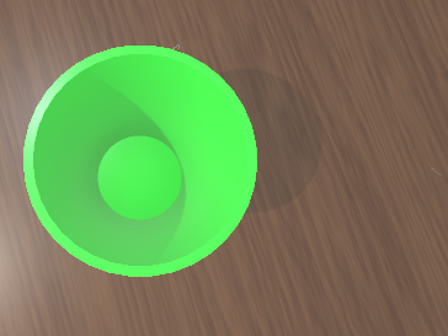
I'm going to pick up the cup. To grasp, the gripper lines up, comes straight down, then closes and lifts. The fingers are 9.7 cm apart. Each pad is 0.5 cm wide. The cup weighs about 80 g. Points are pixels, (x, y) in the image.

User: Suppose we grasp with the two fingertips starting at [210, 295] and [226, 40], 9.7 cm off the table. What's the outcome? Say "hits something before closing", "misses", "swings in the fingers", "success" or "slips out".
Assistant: slips out
